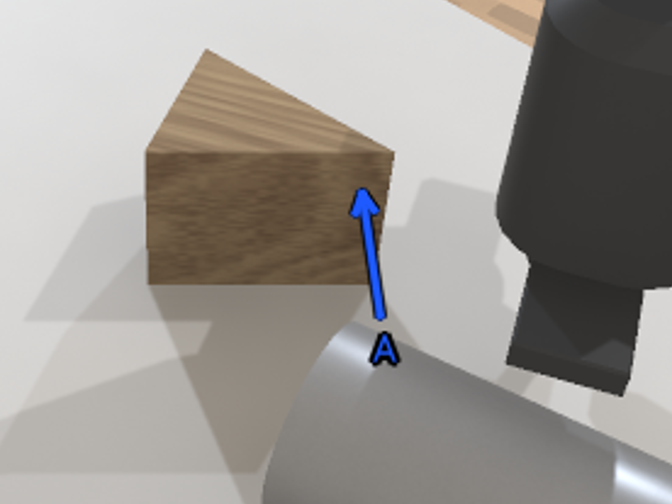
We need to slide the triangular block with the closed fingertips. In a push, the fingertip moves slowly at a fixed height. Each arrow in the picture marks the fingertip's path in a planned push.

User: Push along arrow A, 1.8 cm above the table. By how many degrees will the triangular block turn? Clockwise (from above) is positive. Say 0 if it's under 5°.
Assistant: -47

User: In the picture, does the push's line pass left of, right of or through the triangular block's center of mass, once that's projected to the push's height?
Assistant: Right of it

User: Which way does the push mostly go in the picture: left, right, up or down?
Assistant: up

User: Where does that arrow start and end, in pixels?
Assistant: From [380, 316] to [362, 193]
